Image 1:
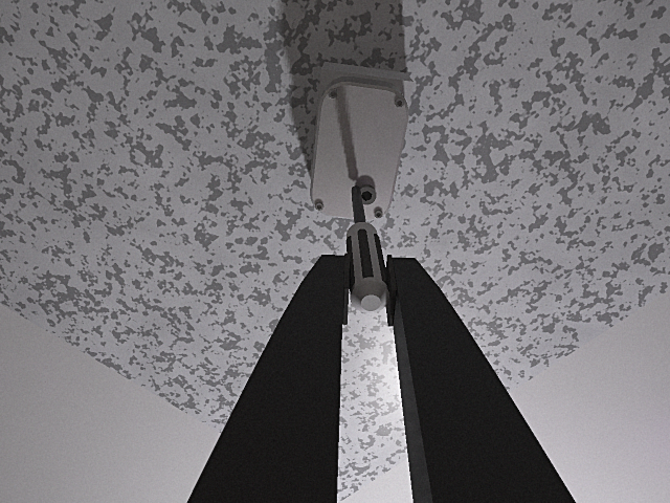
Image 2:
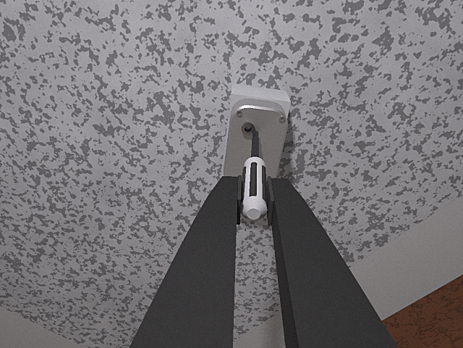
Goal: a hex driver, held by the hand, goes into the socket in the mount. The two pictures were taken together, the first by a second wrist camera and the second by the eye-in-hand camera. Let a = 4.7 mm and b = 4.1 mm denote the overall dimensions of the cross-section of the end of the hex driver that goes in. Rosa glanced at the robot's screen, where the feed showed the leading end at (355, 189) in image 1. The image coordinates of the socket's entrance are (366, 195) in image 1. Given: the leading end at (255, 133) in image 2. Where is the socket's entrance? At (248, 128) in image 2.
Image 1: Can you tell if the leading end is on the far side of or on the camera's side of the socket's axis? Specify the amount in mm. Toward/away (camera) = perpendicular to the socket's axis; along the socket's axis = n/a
4 mm to the camera's side
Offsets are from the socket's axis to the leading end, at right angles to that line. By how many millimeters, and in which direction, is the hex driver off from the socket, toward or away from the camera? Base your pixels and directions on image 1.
4 mm toward the camera
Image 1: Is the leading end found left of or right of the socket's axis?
Left
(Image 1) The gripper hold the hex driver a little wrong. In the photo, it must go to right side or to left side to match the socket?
Right side
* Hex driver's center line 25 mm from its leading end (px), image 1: (358, 211)
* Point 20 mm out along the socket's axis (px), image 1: (367, 213)
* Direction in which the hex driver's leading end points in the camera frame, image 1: [-0.01, -0.48, 0.88]
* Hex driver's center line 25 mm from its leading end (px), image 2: (255, 149)
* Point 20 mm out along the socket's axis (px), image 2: (248, 140)
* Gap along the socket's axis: 0 mm
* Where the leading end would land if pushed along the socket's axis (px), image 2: (255, 133)
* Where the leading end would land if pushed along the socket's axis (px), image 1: (355, 189)
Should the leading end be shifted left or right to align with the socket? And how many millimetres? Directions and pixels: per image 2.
5 mm left
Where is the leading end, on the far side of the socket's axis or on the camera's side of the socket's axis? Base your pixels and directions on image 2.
Far side
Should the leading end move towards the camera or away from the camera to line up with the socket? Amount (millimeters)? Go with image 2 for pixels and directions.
4 mm towards
